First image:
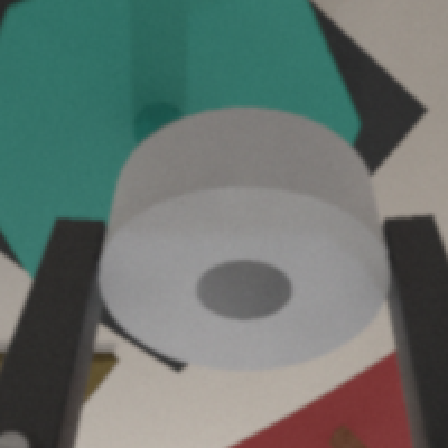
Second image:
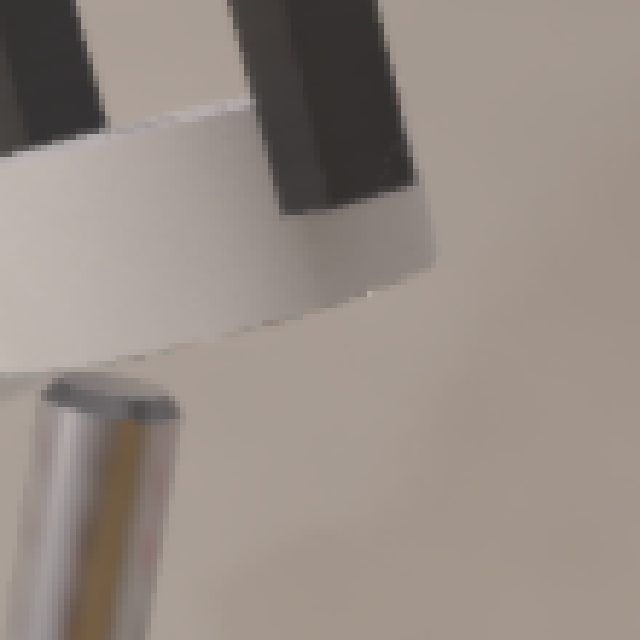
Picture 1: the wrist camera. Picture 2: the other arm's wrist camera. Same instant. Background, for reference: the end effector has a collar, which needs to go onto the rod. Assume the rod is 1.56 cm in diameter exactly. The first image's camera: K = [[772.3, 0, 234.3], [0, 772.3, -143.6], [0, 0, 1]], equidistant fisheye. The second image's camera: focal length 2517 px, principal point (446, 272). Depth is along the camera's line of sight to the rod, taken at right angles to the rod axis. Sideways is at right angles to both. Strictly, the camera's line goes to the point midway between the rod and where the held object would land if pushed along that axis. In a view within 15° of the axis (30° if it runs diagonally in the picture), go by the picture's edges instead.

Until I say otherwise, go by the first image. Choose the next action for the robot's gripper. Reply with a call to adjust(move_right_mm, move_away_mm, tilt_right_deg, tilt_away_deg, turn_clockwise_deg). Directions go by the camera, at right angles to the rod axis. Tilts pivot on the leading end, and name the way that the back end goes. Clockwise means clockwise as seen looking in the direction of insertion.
adjust(-8.6, 5.2, 20, -12, 0)
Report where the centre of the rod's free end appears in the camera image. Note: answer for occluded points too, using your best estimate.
(205, 228)
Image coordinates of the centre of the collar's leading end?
(244, 208)
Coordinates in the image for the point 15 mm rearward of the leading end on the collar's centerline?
(244, 265)
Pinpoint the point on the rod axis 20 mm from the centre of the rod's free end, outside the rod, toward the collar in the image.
(227, 274)
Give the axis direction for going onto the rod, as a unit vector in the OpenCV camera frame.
[-0.23, 0.03, 0.97]
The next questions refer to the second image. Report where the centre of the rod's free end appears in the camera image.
(114, 384)
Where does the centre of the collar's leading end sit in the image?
(220, 312)
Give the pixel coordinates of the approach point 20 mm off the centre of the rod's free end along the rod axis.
(142, 201)
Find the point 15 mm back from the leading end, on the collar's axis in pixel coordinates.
(184, 175)
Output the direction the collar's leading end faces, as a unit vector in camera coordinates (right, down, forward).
[0.24, 0.96, 0.11]
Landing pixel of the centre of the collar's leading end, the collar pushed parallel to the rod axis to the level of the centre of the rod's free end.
(206, 400)
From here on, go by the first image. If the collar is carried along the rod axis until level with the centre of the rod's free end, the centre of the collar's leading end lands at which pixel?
(233, 190)
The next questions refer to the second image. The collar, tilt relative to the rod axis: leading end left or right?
Right
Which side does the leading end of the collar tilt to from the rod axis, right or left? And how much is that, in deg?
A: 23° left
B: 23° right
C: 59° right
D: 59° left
B
